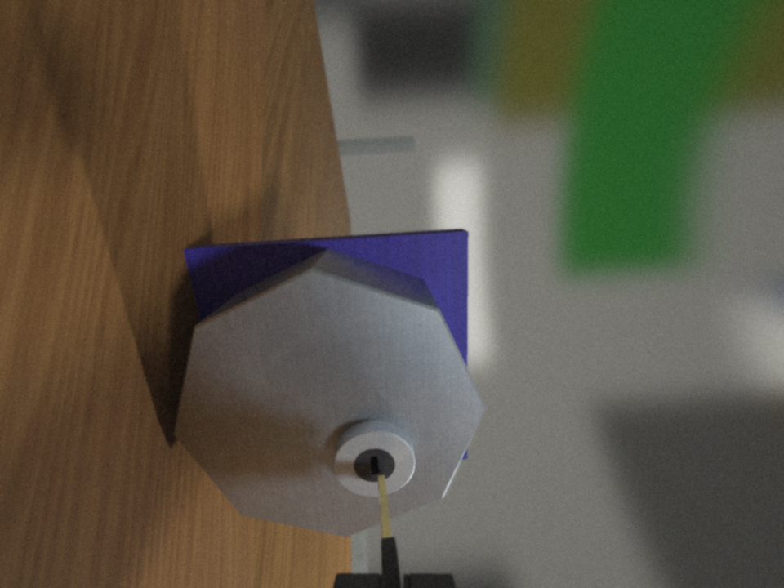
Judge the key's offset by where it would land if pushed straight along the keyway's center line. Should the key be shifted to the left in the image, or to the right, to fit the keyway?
It should be shifted to the left.
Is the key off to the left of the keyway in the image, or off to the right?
It's off to the right.
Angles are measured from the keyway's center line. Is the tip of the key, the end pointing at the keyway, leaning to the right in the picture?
No
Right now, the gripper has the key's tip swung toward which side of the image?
Left
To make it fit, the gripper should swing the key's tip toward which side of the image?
Right
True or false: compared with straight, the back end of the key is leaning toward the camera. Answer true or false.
false
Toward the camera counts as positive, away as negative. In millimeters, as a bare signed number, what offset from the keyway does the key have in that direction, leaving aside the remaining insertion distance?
-2.4
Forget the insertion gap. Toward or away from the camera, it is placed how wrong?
Too far away from the camera
